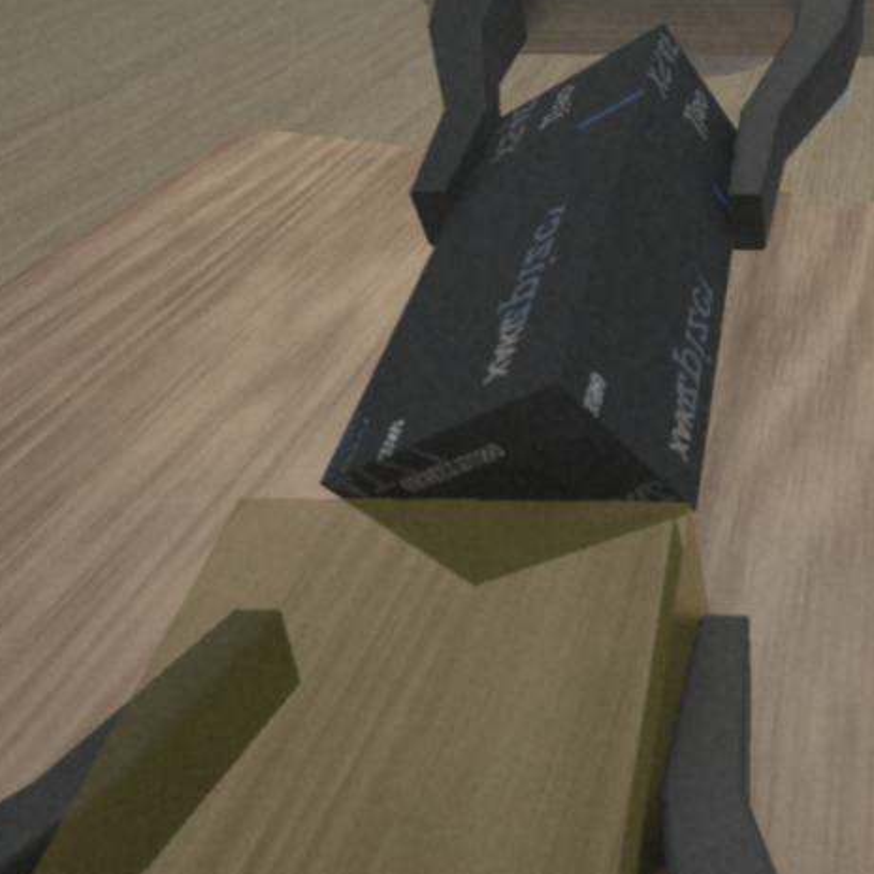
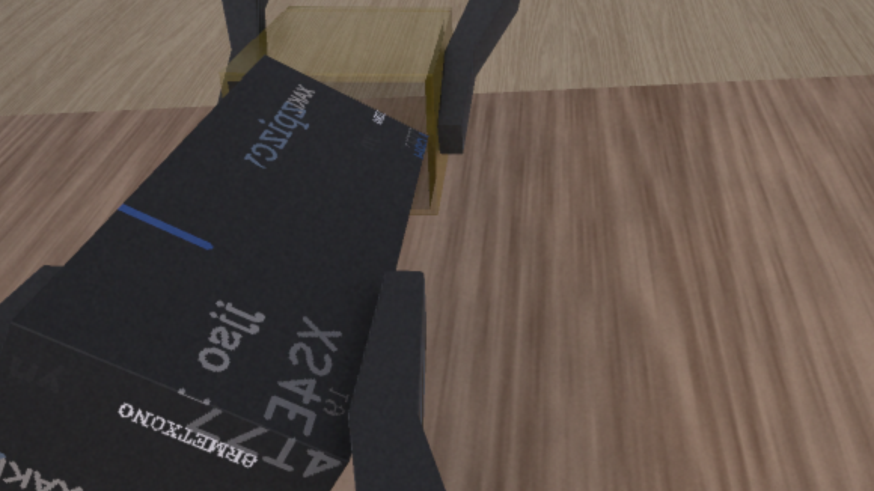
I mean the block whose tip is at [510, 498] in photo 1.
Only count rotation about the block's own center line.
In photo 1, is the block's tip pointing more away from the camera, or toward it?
toward
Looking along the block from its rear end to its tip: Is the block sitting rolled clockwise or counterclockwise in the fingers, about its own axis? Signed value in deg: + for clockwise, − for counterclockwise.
28.8
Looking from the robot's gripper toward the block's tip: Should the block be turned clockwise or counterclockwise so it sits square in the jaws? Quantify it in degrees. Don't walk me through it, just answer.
counterclockwise, 28.8°
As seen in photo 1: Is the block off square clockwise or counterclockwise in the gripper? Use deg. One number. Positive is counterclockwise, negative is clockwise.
28.8
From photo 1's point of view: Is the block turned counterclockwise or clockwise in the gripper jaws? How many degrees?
counterclockwise, 28.8°
